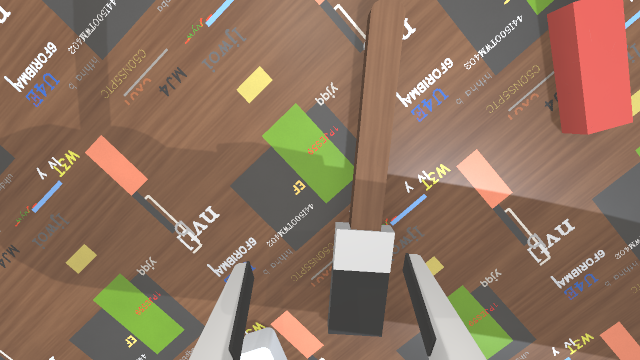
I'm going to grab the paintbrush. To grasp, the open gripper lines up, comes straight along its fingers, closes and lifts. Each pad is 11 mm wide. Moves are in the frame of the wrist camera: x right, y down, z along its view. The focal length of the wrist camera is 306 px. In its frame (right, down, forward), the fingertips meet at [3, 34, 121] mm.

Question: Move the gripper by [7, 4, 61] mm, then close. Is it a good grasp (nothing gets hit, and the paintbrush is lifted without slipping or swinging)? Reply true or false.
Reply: false

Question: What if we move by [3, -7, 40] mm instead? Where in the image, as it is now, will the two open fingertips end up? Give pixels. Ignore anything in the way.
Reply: [273, 233] and [388, 227]

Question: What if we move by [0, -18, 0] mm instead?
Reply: [252, 223] and [403, 214]

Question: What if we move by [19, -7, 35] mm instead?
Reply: [305, 235] and [423, 229]
